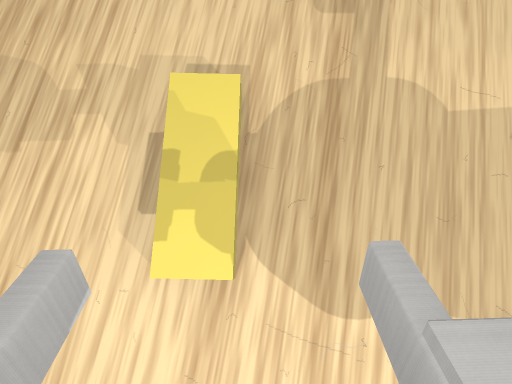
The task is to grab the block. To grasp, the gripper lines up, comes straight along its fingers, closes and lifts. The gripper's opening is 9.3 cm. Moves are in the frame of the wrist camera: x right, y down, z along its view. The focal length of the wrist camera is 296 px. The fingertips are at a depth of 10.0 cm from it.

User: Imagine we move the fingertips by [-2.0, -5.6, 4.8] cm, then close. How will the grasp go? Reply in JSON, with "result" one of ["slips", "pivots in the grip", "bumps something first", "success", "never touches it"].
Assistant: {"result": "never touches it"}

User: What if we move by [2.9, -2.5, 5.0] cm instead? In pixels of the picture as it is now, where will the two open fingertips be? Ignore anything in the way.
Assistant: [200, 193] and [384, 189]

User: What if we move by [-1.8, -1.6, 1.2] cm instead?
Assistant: [56, 219] and [303, 212]

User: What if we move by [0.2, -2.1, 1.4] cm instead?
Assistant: [112, 205] and [355, 199]
